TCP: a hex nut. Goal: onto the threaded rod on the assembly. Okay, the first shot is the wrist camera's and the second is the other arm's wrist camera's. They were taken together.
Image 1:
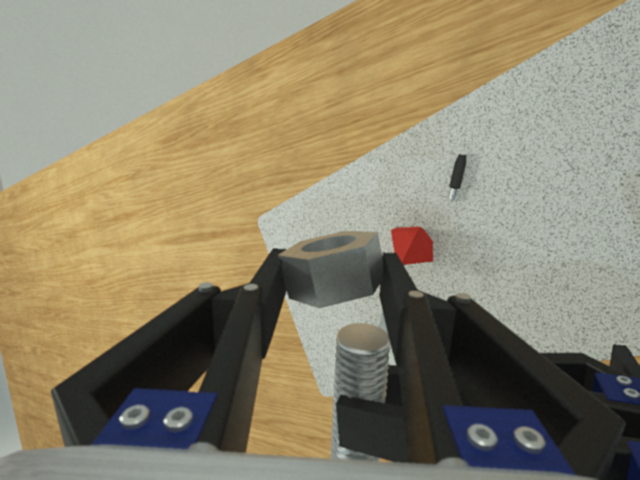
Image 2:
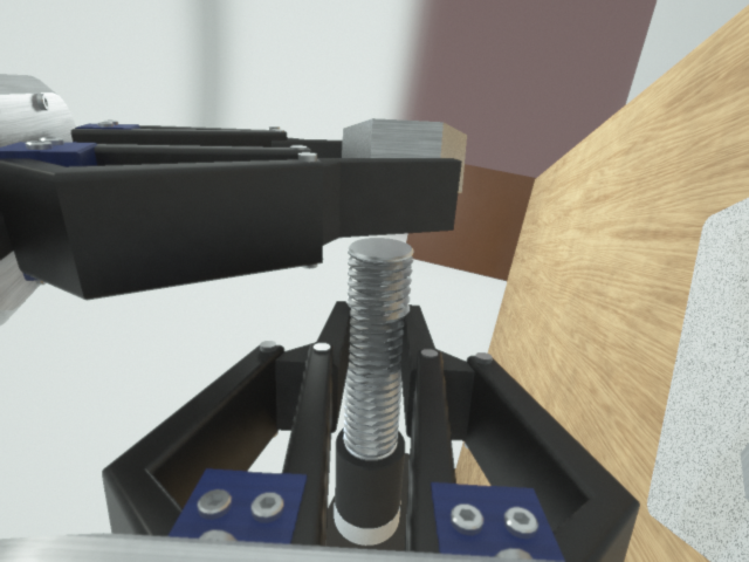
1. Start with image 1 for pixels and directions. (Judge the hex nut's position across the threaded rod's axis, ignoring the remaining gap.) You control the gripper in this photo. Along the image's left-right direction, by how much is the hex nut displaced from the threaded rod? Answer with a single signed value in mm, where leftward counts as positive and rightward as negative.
+12.1 mm
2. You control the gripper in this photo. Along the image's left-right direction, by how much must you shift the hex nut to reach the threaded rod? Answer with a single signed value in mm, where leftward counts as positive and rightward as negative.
-12.1 mm
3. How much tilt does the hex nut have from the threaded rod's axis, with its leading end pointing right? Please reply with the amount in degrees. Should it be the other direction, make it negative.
+14
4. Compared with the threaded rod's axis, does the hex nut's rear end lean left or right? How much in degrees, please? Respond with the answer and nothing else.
left, 14°
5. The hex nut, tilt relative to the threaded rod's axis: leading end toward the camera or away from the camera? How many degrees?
toward, 4°
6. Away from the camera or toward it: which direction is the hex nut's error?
Away from the camera.
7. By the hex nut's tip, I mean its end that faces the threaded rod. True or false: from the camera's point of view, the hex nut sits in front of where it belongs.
False
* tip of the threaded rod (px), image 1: (363, 336)
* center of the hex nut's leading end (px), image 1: (337, 287)
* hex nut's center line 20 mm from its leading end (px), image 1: (328, 244)
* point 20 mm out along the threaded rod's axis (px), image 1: (366, 293)
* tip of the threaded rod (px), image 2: (380, 247)
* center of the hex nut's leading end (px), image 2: (401, 190)
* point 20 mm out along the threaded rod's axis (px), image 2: (384, 189)
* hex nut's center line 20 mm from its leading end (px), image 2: (404, 132)
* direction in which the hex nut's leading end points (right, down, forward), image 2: [-0.06, 0.98, 0.17]
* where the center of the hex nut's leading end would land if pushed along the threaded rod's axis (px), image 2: (397, 235)
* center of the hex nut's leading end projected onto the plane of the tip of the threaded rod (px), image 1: (336, 322)
